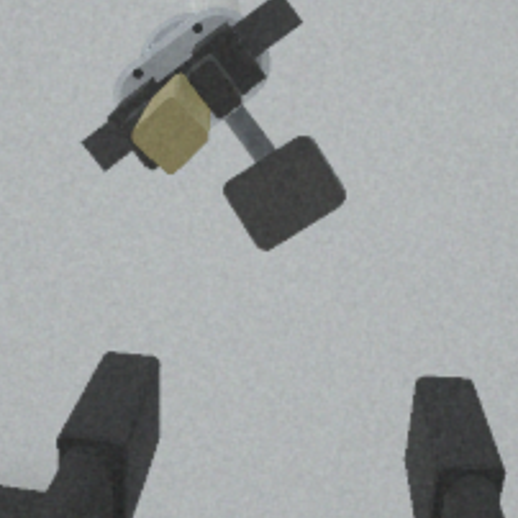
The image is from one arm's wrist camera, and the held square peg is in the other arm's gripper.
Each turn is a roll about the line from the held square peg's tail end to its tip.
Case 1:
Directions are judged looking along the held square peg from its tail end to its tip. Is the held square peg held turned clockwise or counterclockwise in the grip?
Clockwise
